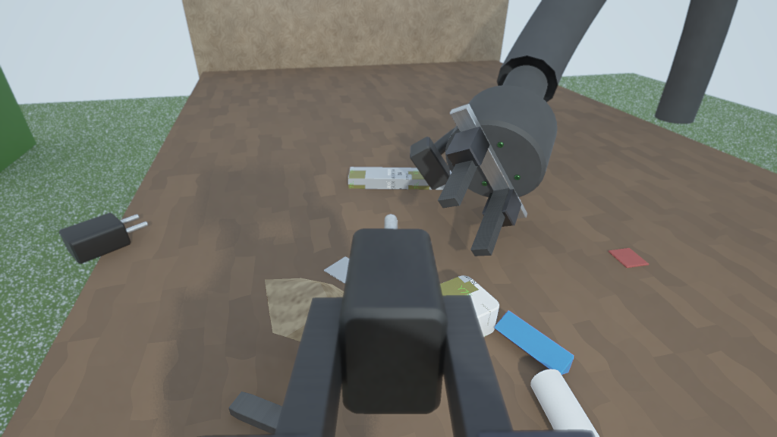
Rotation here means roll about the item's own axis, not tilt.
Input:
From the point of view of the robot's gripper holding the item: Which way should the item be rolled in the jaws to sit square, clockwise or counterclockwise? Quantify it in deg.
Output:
Counterclockwise, 1.8°
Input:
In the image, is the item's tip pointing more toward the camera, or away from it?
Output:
Away
